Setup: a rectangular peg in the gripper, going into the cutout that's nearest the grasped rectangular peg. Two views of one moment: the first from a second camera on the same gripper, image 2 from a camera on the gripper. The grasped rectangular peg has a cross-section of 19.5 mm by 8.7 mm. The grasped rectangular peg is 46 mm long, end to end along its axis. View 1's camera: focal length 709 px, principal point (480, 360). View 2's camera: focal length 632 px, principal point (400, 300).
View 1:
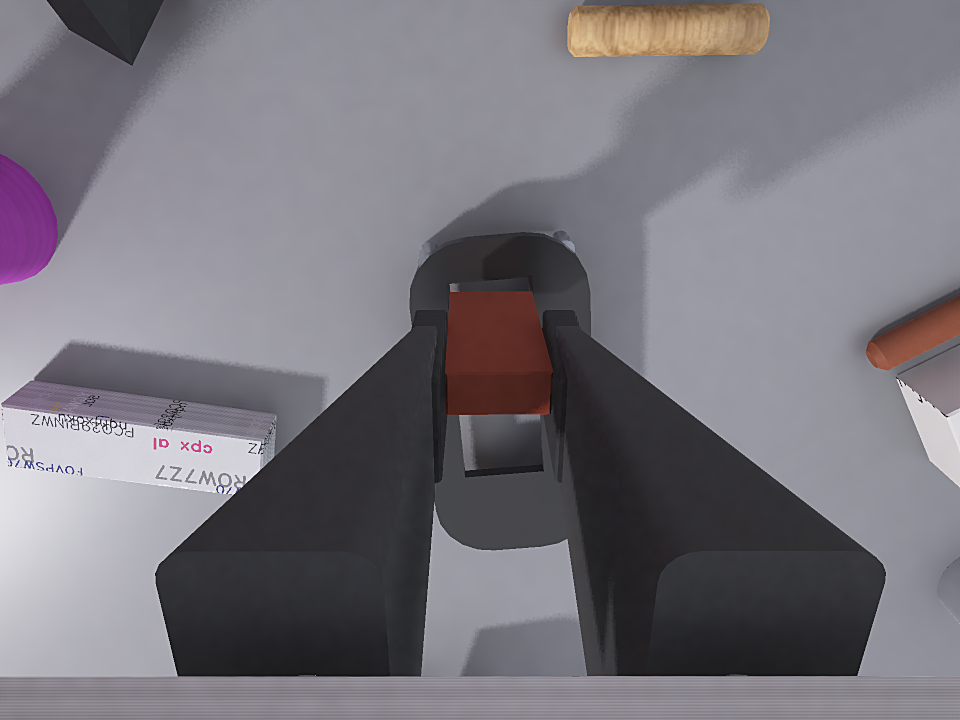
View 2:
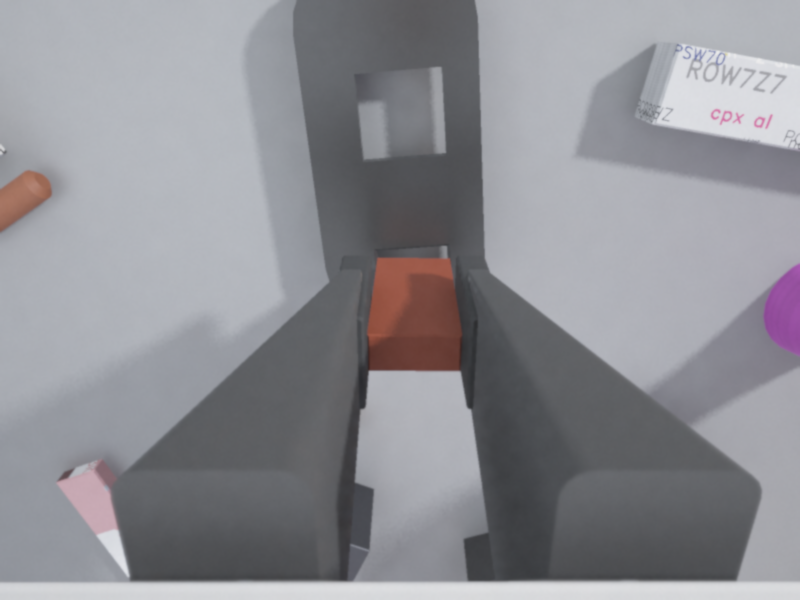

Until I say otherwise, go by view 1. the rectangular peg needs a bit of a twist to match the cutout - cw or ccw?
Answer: ccw

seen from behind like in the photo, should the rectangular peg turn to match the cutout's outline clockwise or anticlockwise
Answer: anticlockwise
